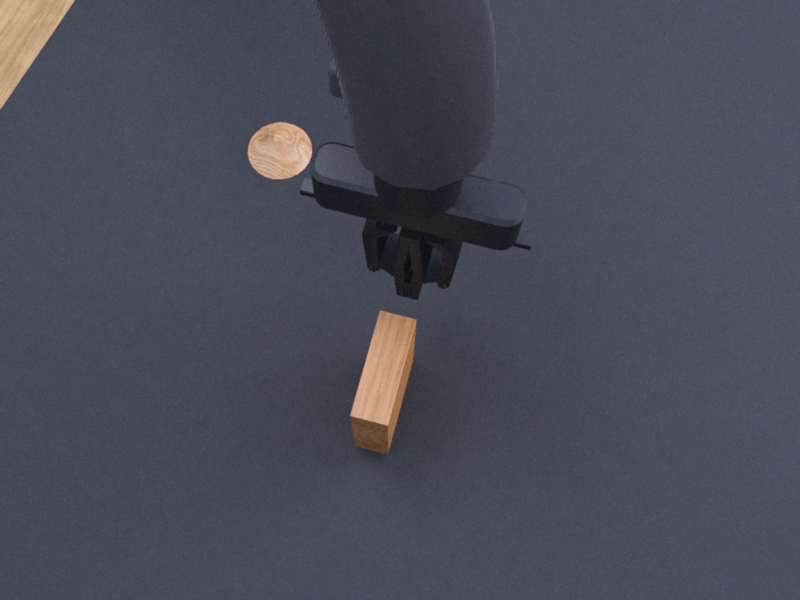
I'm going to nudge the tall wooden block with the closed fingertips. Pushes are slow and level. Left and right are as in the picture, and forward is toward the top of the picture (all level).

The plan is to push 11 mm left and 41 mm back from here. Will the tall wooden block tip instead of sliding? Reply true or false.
false
